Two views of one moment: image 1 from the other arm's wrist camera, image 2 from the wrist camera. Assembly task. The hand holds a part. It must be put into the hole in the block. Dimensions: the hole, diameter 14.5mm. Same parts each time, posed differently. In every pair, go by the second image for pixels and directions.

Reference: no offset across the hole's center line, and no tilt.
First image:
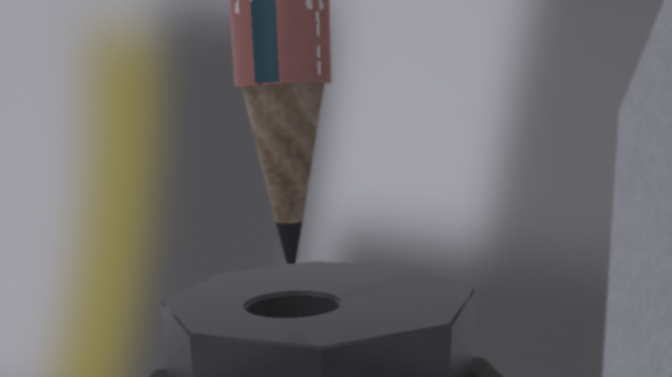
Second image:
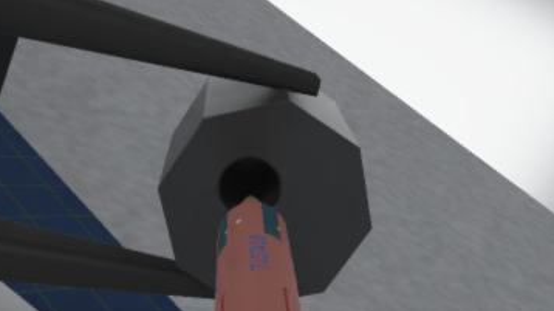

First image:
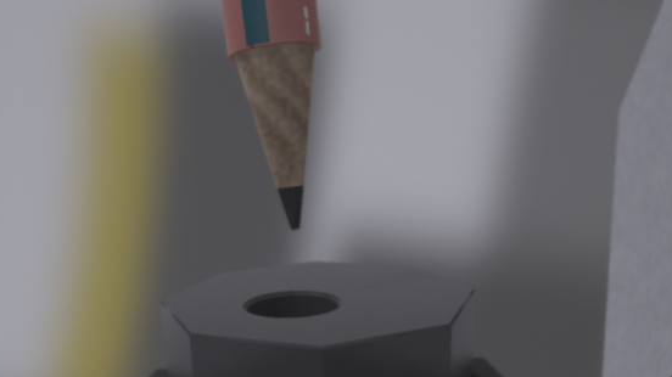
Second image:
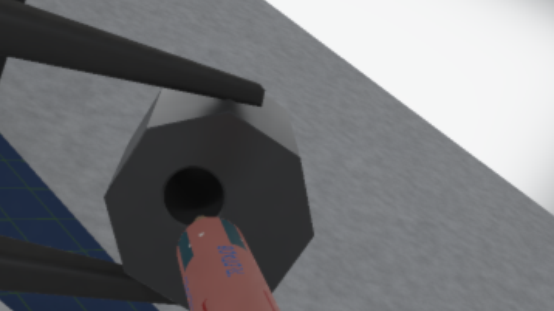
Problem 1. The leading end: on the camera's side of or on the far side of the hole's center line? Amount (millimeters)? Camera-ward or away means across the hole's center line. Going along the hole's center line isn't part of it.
far side, 1 mm

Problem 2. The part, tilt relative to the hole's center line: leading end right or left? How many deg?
left, 7 degrees

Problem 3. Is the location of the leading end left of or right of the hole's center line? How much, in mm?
right, 2 mm
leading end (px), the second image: (199, 217)
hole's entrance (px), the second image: (193, 198)
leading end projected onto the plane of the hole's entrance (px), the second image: (201, 202)

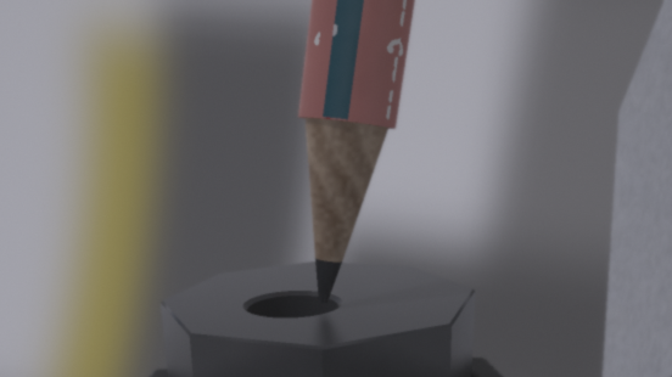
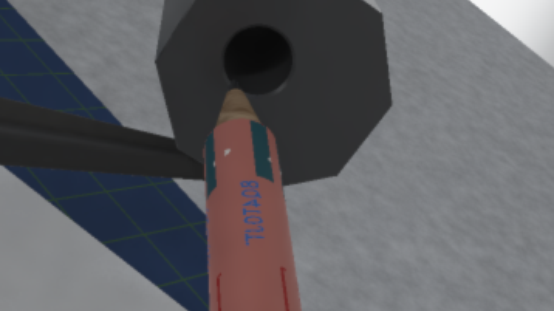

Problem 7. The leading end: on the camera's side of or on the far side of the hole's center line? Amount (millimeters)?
far side, 3 mm

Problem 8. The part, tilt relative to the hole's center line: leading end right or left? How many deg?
0 degrees

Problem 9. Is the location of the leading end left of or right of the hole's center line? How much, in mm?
left, 5 mm
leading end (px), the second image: (233, 82)
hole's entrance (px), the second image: (258, 62)
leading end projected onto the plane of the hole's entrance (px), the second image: (233, 80)

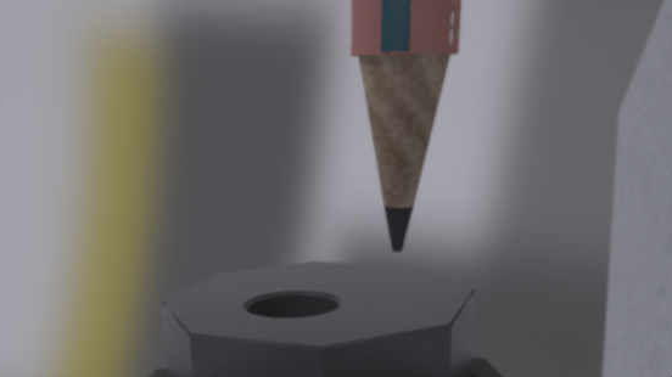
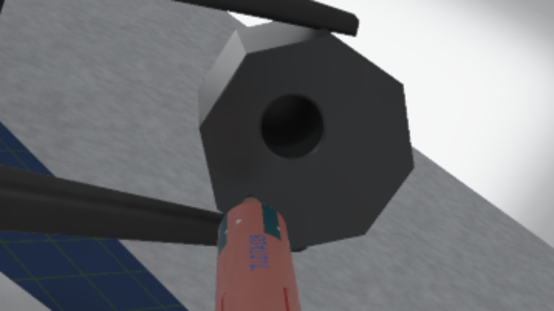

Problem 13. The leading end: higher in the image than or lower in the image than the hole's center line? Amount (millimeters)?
lower, 14 mm

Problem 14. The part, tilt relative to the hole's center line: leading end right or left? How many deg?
right, 2 degrees

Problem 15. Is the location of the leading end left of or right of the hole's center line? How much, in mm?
left, 10 mm
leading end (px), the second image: (250, 197)
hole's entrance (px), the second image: (292, 128)
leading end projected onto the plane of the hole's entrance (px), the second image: (248, 187)

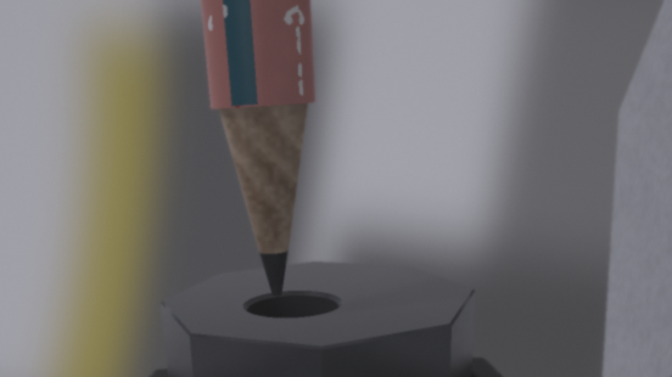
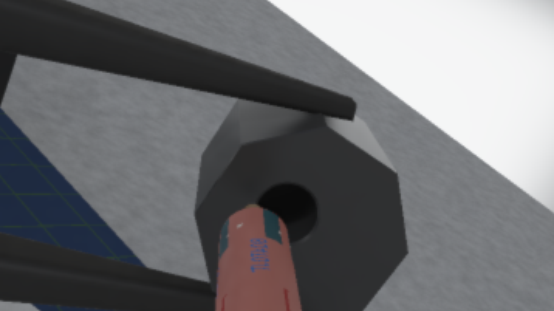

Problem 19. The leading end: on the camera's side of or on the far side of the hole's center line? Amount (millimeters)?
camera's side, 5 mm

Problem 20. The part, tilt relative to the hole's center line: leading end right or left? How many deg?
0 degrees

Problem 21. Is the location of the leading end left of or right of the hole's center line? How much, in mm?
left, 8 mm
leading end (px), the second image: (252, 204)
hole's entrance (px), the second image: (286, 214)
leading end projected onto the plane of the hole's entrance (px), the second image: (251, 199)
